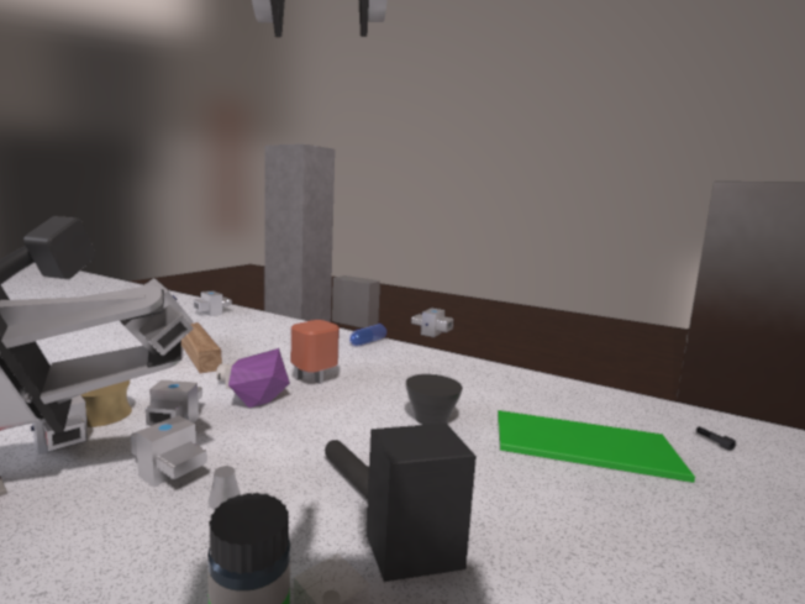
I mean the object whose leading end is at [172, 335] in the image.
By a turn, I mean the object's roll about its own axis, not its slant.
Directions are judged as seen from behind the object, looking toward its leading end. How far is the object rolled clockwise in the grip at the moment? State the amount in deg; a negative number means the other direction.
16.0
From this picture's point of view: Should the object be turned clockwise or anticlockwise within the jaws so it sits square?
clockwise
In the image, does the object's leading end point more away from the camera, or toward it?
toward
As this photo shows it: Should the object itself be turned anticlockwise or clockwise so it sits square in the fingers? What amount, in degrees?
clockwise, 16.0°
